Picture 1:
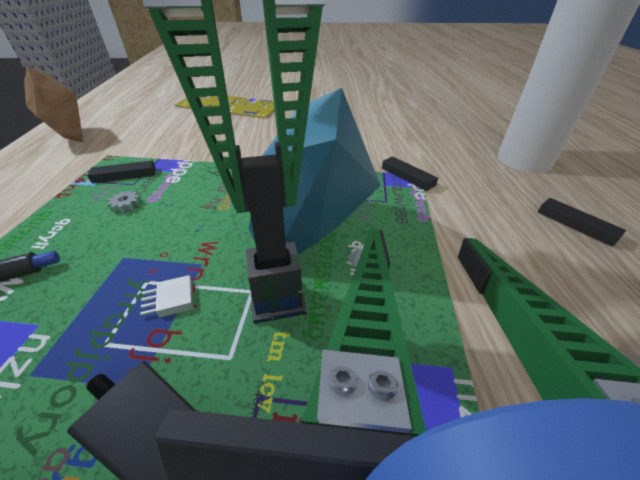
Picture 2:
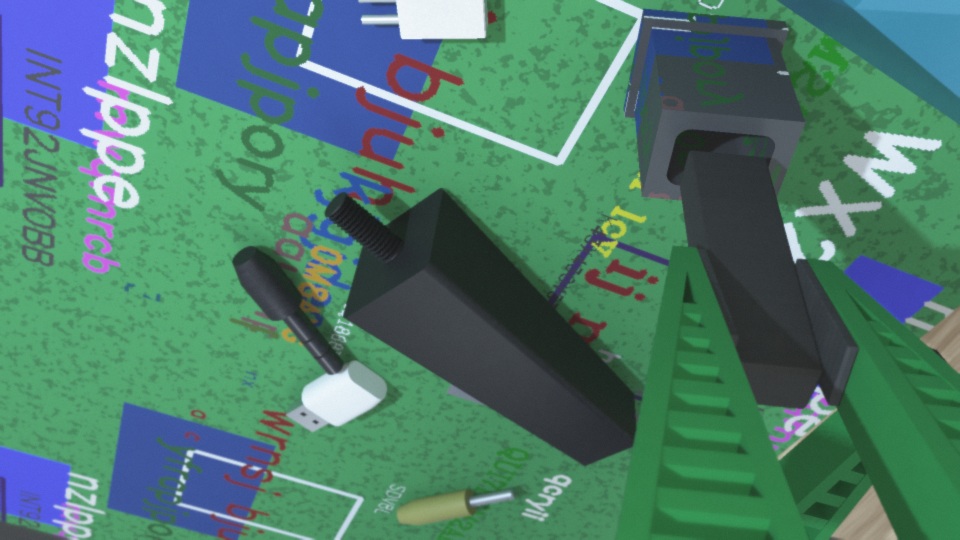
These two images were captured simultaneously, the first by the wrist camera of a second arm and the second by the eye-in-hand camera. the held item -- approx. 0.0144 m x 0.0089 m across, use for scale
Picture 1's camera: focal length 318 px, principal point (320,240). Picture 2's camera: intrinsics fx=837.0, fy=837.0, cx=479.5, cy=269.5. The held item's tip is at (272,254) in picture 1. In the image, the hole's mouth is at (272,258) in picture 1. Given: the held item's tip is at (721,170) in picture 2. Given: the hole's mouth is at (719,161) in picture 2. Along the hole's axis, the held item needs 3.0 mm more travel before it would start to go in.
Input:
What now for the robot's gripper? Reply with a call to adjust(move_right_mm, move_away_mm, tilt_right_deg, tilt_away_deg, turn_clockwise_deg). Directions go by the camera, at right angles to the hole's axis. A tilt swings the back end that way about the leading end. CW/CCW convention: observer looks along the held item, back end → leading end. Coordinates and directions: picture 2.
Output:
adjust(0.0, 0.0, 0, 0, 0)
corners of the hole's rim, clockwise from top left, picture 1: (253,252), (288,247), (292,265), (255,271)
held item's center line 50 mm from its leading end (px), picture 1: (260,166)
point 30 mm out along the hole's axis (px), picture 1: (266,212)
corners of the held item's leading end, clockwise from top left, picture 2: (691,151), (761,157), (750,189), (683,183)
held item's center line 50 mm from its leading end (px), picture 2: (763,374)
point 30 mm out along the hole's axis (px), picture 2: (741,267)
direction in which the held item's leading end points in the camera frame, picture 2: [0.09, -0.69, 0.72]
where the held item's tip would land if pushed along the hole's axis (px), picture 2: (719,161)
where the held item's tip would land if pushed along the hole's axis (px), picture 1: (272,258)
